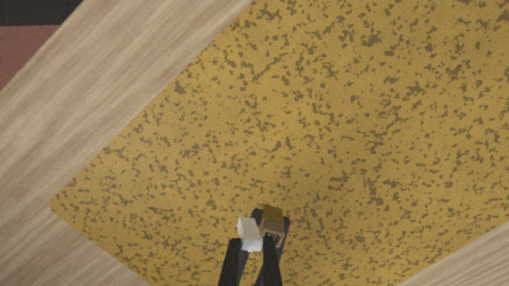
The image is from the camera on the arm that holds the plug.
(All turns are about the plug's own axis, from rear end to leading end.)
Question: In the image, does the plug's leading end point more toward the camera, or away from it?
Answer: Away

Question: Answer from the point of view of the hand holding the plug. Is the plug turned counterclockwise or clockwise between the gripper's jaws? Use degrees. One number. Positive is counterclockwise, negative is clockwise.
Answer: -20

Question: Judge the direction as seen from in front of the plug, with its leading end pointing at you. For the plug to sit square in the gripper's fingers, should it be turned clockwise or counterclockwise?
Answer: Clockwise

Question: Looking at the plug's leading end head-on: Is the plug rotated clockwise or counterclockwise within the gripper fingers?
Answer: Counterclockwise
